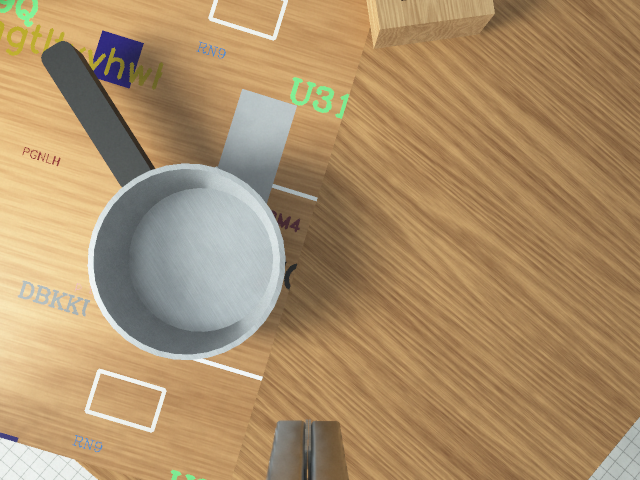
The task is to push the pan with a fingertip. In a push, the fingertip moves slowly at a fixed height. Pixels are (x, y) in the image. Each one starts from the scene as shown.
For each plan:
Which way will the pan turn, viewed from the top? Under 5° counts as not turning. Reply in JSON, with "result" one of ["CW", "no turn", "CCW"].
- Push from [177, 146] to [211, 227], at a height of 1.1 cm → {"result": "CW"}
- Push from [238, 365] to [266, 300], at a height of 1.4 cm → {"result": "CCW"}
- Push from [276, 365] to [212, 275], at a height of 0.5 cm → {"result": "no turn"}
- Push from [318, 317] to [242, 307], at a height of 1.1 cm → {"result": "CW"}
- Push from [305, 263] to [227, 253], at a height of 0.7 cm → {"result": "no turn"}
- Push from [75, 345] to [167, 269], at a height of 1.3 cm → {"result": "no turn"}
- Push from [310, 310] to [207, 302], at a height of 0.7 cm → {"result": "CW"}
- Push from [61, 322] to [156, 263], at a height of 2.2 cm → {"result": "no turn"}
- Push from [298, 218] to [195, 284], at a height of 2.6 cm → {"result": "CW"}
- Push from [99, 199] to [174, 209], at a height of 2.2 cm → {"result": "CW"}
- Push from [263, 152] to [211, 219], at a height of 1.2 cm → {"result": "no turn"}
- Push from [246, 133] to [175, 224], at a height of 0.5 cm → {"result": "CCW"}
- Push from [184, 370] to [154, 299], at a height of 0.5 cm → {"result": "CW"}
